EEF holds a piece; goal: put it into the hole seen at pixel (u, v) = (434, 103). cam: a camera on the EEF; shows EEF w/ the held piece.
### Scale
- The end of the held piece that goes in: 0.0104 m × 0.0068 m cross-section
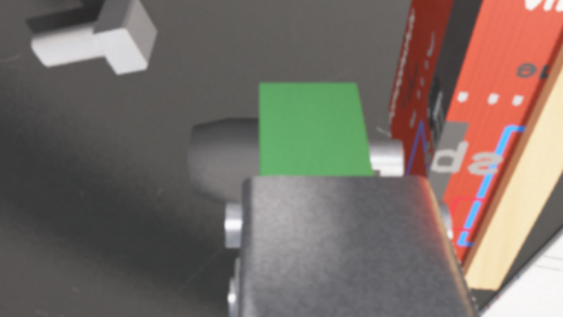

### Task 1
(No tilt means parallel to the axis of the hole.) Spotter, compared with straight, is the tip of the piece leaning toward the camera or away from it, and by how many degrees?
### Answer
Toward the camera, 4°
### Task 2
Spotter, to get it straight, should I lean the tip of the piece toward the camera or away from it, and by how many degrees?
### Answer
Away from the camera, 4°
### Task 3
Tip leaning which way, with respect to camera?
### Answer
Toward the camera.
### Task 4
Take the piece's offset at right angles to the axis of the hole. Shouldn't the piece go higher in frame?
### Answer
Yes
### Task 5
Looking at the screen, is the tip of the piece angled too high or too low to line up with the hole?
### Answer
Too high
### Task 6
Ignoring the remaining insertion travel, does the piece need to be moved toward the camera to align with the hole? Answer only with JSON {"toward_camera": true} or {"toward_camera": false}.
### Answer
{"toward_camera": false}
